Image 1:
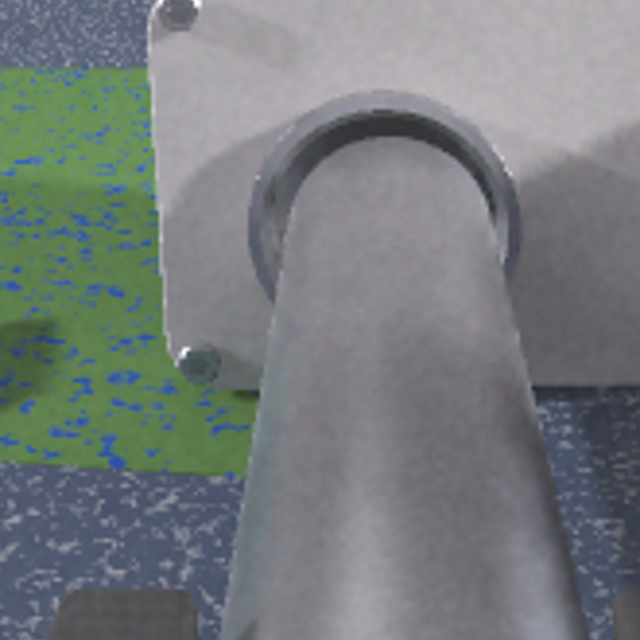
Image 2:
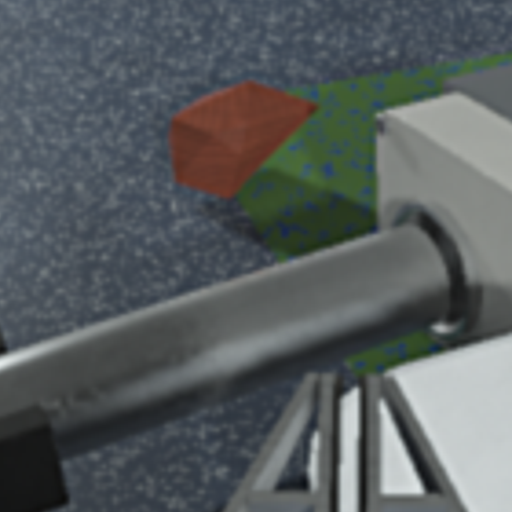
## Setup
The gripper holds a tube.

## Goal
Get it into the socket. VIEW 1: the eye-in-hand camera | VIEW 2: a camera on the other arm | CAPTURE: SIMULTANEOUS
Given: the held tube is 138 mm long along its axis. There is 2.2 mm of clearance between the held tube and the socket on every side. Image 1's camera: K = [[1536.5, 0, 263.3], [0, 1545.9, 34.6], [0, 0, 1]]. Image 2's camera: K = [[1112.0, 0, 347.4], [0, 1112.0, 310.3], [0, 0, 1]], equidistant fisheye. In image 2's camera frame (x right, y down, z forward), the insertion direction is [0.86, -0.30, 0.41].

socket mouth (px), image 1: (383, 230)
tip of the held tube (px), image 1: (389, 235)
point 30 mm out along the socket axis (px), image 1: (385, 301)
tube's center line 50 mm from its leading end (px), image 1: (394, 368)
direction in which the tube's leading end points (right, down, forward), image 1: [0.07, -0.20, 0.98]
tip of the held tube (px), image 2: (420, 275)
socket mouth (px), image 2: (428, 271)
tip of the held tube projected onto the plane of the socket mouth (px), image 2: (430, 271)
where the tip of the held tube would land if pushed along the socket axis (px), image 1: (389, 228)
